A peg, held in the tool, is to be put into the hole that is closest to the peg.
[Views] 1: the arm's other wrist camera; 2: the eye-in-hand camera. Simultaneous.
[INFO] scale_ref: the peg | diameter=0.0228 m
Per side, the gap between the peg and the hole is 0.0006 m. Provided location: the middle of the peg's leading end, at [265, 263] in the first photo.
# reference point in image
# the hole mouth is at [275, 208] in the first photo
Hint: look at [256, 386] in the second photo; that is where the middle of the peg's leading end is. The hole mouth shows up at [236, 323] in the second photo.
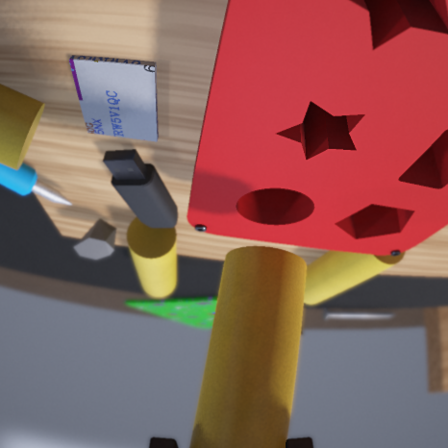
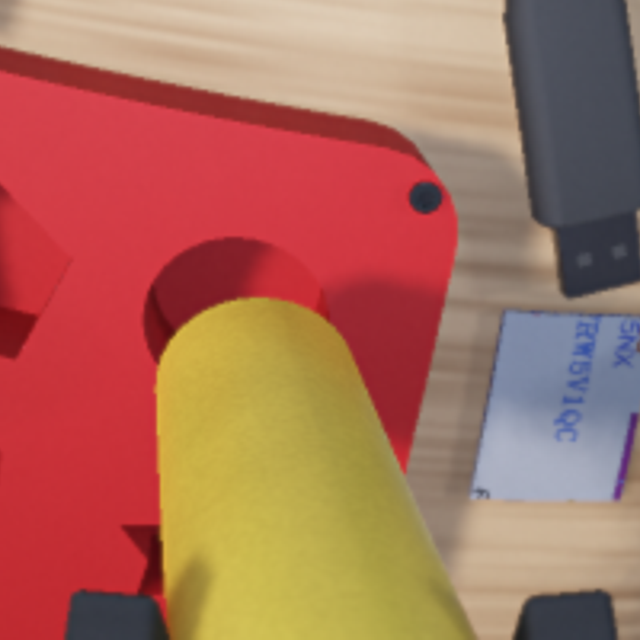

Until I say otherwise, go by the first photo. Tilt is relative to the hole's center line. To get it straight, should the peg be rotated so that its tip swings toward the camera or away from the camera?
Toward the camera

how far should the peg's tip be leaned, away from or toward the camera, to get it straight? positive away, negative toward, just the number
-4°

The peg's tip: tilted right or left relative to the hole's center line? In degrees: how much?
right, 5 degrees

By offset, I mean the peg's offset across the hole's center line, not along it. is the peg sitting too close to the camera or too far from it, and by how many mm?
too close to the camera, 1.4 mm

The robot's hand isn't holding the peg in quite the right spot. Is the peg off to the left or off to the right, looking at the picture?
It's off to the left.

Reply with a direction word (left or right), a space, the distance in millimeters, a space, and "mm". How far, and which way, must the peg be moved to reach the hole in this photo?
right 2.4 mm

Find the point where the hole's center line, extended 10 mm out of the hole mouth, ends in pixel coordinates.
[274, 238]

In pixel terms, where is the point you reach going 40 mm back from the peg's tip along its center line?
[244, 409]

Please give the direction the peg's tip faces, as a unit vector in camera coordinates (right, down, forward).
[0.16, -0.80, 0.57]

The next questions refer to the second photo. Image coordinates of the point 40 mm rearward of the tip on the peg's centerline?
[303, 584]

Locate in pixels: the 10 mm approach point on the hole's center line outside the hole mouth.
[235, 351]

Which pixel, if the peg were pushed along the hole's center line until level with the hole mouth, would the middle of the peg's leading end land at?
[255, 332]

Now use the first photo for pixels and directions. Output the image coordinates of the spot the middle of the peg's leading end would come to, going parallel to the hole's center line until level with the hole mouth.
[267, 206]

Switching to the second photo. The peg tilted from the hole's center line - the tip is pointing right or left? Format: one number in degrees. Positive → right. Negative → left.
-5

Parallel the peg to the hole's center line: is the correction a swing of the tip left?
no
